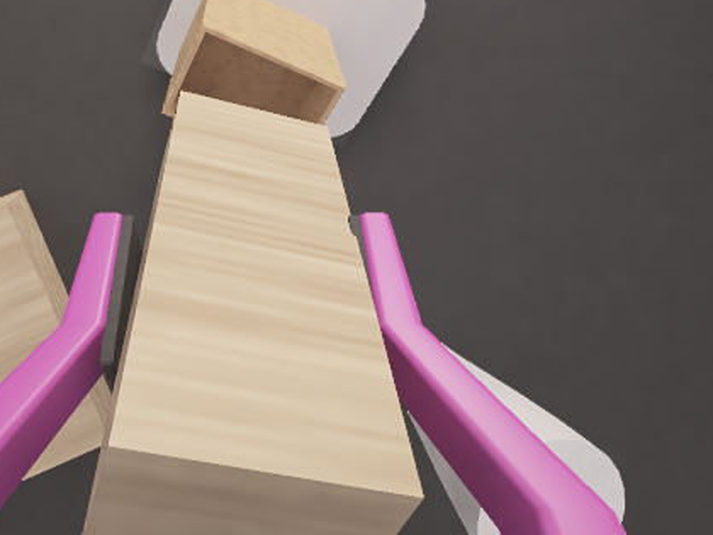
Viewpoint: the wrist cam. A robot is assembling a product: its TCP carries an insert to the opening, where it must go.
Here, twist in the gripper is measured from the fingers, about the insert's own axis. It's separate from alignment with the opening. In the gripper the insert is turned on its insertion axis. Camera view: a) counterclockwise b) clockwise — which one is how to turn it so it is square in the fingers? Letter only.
a

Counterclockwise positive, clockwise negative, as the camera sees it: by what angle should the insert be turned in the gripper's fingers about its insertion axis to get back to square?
16°

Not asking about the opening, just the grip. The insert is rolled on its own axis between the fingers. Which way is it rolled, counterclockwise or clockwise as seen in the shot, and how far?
Clockwise, 16°

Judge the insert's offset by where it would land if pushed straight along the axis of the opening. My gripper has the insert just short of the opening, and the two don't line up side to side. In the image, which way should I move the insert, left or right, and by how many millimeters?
Right, 2.3 mm

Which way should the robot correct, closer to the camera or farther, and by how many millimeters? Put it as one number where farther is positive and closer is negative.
-5.3 mm

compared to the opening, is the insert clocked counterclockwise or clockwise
counterclockwise
